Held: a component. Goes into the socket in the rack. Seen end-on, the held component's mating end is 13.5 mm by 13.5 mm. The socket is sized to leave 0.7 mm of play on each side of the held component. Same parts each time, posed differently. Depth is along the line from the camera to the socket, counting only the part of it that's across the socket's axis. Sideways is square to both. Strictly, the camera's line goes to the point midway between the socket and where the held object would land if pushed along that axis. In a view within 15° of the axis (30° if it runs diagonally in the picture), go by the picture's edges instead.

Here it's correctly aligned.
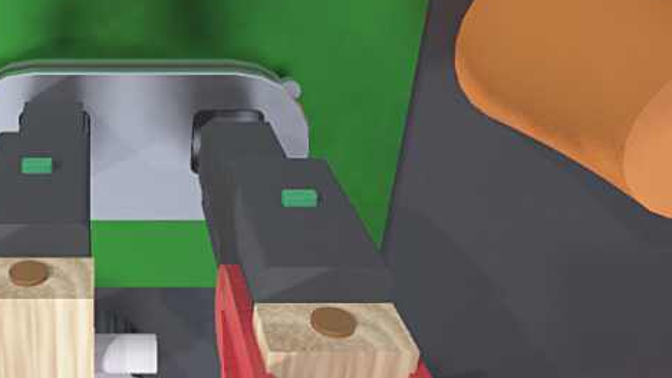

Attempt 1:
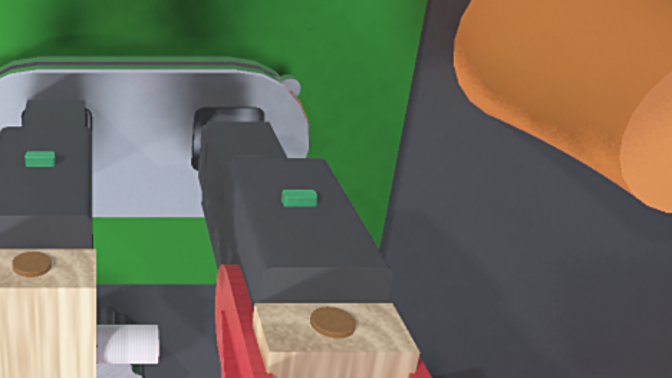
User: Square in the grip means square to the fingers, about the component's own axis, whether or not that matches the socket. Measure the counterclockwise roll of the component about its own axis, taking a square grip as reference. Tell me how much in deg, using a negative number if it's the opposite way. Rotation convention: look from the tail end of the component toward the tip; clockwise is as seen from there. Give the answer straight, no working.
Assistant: 0.0
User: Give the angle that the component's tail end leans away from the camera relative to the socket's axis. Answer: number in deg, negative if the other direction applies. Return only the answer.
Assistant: 0.3
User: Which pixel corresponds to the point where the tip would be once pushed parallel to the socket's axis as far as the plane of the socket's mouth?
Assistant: (225, 140)

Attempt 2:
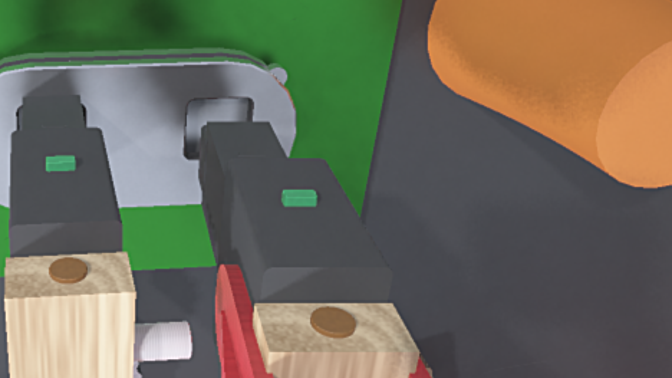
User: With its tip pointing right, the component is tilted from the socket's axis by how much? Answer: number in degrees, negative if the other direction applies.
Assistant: 3.6
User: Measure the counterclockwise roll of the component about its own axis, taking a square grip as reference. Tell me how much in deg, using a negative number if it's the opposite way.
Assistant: 0.0
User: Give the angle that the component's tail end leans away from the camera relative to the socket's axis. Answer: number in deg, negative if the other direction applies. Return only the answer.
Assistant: -3.9
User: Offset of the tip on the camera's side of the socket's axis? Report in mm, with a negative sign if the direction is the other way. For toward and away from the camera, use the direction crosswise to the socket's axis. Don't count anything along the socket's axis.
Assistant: 0.0
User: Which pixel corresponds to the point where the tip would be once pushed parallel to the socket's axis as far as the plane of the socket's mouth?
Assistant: (218, 129)

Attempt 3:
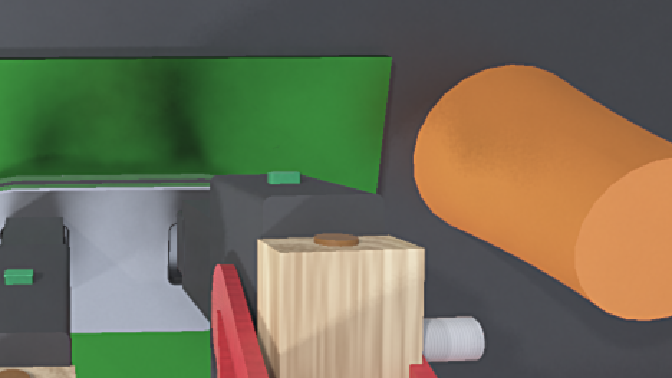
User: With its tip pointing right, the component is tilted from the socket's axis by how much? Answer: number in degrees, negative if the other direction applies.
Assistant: -7.6
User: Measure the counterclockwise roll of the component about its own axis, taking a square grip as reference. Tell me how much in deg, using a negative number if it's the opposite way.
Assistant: 0.9
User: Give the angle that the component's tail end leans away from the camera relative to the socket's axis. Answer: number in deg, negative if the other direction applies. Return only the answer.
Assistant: -11.5
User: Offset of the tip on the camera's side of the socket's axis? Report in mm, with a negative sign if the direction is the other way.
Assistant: 5.0
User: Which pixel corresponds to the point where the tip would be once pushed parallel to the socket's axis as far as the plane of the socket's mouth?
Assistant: (202, 232)

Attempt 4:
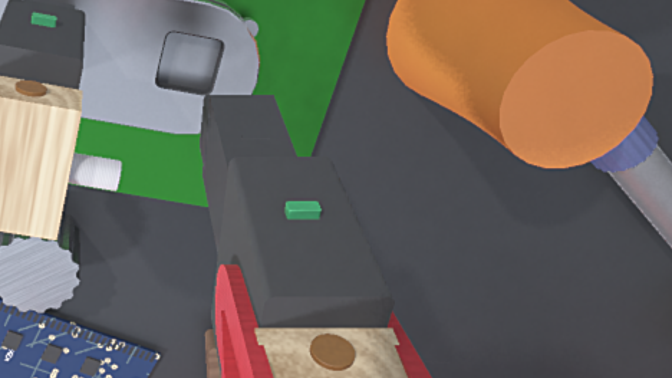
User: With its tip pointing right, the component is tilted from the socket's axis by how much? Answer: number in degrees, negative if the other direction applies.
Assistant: 3.0
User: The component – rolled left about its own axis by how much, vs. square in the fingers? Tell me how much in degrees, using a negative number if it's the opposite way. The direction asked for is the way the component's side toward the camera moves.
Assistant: 0.0
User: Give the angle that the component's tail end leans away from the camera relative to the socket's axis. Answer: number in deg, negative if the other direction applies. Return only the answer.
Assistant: 7.6
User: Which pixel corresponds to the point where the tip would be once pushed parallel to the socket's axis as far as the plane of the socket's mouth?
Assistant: (208, 59)

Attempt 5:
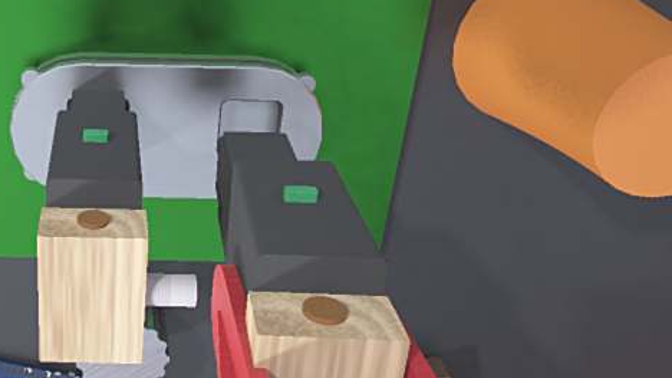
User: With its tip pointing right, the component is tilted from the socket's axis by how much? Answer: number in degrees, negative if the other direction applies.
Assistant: 1.7
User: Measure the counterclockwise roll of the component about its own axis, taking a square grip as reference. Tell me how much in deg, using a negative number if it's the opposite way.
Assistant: -0.1
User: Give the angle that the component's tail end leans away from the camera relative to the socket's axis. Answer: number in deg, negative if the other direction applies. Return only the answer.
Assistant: -3.4
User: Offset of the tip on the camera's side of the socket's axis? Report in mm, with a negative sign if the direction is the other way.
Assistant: 5.2
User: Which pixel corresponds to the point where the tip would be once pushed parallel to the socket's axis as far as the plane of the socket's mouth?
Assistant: (230, 116)
